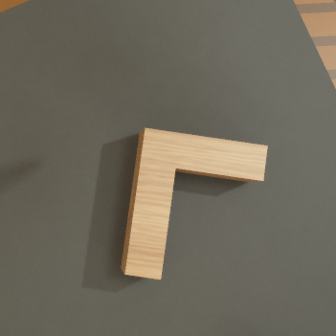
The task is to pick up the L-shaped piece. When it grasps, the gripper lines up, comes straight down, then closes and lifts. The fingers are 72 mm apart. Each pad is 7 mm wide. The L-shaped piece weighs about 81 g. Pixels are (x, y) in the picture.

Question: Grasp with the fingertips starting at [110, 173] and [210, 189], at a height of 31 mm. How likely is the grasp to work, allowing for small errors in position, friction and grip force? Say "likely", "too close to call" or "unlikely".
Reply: too close to call
